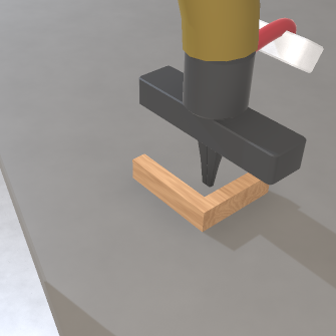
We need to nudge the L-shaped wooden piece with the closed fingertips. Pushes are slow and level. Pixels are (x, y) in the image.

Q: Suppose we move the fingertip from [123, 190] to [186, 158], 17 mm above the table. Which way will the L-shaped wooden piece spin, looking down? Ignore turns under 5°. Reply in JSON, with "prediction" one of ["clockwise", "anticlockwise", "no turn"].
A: {"prediction": "clockwise"}
